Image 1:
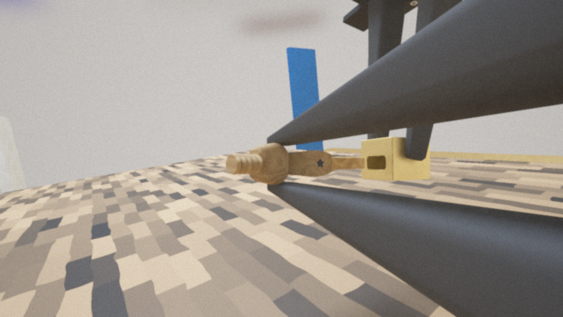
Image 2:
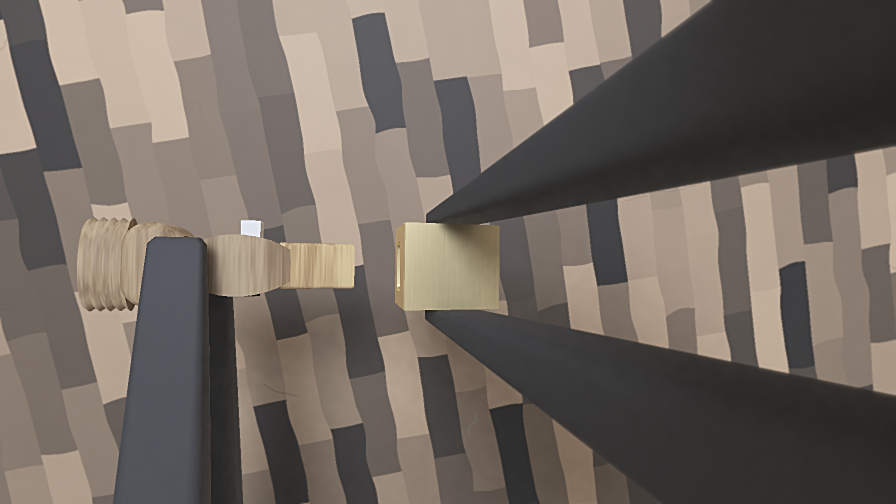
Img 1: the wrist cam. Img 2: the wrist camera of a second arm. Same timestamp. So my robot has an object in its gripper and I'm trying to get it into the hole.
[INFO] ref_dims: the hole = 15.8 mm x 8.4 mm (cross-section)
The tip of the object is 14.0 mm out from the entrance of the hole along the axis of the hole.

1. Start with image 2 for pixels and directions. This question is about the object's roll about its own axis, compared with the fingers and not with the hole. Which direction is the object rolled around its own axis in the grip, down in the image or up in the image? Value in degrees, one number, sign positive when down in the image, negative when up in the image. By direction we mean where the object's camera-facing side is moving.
0
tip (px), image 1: [356, 162]
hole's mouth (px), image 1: [375, 162]
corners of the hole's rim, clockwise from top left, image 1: [366, 156], [385, 155], [386, 170], [366, 169]
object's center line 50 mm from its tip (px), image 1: [275, 163]
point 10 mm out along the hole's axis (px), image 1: [362, 162]
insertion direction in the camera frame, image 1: [0.91, 0.00, 0.41]
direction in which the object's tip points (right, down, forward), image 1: [0.91, 0.00, 0.41]
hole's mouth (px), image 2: [398, 266]
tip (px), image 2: [354, 266]
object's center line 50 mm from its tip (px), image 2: [176, 264]
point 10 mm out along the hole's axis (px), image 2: [367, 266]
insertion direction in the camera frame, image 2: [0.97, 0.02, 0.24]
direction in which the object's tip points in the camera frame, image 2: [0.97, 0.02, 0.24]
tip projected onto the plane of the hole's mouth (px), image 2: [398, 266]
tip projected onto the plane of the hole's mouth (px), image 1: [375, 162]
